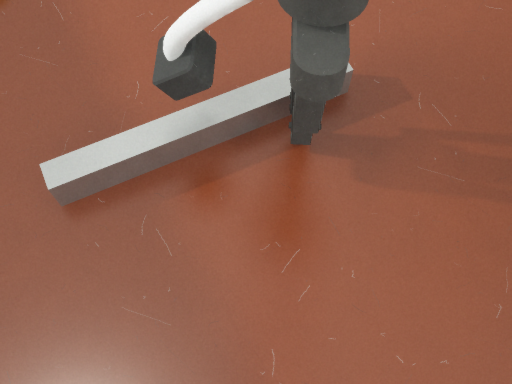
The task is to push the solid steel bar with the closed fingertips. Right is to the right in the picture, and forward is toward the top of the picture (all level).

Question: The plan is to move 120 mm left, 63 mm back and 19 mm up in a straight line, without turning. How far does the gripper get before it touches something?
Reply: All the way
